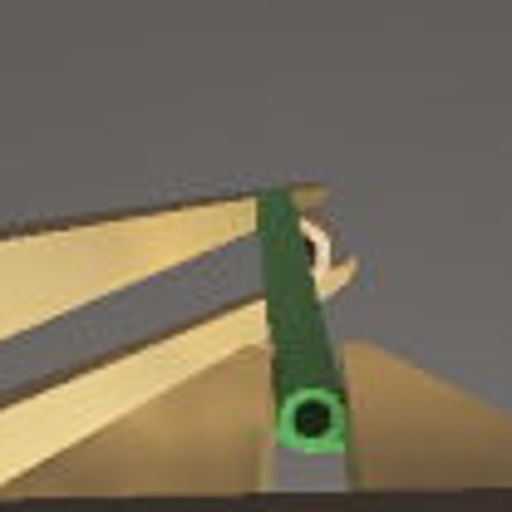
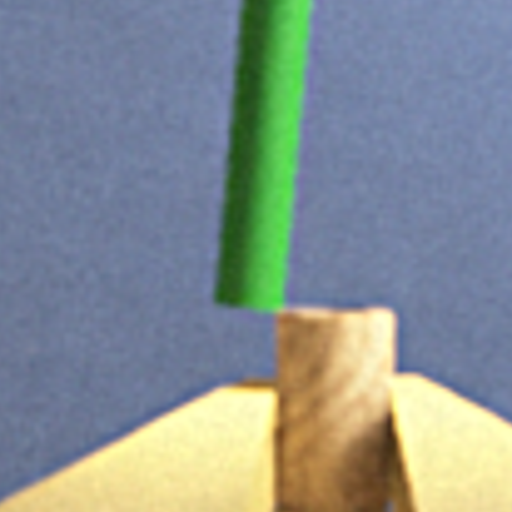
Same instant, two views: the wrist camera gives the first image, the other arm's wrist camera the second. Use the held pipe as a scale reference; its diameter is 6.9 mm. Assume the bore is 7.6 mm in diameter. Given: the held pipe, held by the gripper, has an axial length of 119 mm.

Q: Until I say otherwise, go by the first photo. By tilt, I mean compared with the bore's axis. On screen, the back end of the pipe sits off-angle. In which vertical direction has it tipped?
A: Down
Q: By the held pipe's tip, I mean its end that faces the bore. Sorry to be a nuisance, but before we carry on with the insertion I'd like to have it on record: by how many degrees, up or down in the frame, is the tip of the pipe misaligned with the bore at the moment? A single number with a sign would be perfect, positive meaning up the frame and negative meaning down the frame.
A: +4°
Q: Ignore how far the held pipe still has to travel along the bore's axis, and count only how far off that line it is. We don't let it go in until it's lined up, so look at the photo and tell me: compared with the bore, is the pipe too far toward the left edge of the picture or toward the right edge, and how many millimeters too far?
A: Toward the left edge, 3 mm
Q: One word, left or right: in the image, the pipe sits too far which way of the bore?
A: left
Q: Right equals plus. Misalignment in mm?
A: -3 mm
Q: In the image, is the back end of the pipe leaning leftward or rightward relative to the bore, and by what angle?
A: Rightward, 2°
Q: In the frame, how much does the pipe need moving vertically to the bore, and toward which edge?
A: 8 mm, toward the bottom edge
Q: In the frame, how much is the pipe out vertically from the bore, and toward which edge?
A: 8 mm, toward the top edge
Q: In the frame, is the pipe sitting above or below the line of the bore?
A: Above
